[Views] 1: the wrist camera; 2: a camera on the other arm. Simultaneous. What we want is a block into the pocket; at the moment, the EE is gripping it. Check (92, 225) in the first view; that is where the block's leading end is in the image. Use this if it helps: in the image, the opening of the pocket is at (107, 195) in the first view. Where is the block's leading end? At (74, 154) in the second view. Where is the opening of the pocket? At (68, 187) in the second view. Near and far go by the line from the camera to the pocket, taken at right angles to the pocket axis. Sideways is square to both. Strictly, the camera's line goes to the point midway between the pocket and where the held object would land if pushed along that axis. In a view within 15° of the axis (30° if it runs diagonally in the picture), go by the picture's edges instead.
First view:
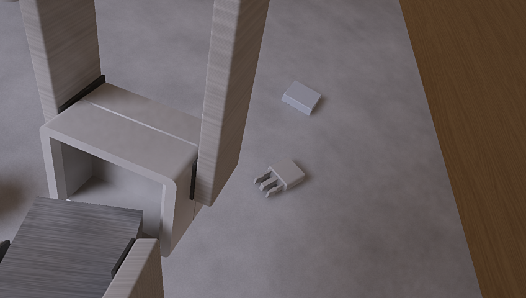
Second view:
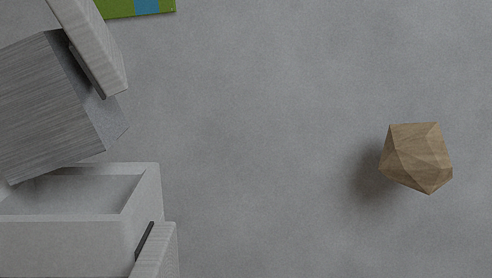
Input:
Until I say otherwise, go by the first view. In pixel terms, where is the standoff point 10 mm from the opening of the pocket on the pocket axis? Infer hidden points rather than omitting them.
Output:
(87, 216)

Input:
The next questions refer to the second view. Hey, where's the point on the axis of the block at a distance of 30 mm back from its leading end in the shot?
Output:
(21, 60)

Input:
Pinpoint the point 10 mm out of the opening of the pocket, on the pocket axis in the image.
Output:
(62, 156)

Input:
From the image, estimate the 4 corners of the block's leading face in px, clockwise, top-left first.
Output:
(10, 186), (47, 157), (130, 126), (106, 150)

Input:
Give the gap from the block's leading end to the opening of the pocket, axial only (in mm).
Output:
7.7 mm

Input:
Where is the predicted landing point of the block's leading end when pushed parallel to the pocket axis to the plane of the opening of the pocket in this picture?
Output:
(78, 177)

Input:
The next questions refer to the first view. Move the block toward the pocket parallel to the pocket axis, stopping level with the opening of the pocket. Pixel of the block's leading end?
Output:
(107, 209)

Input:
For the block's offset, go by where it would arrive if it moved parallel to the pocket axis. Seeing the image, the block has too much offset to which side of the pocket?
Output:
The right

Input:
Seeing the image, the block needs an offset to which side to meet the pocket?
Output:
The left

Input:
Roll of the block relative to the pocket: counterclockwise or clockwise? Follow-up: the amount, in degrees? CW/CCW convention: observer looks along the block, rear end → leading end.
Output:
clockwise, 1 degree

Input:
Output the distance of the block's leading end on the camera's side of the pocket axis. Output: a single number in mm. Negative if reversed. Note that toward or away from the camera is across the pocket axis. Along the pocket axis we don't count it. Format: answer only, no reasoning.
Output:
-5.9

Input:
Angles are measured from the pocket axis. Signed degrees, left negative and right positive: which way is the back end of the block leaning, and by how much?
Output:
+18°

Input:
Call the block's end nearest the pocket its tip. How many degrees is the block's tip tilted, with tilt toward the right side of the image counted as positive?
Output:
-18°

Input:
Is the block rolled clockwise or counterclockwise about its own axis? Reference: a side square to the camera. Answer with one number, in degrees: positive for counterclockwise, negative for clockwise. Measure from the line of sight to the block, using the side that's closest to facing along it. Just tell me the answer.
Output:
15

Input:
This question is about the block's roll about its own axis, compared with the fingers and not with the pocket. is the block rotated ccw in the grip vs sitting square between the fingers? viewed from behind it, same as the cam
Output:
no

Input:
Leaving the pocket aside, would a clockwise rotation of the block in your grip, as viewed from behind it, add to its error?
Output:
Yes
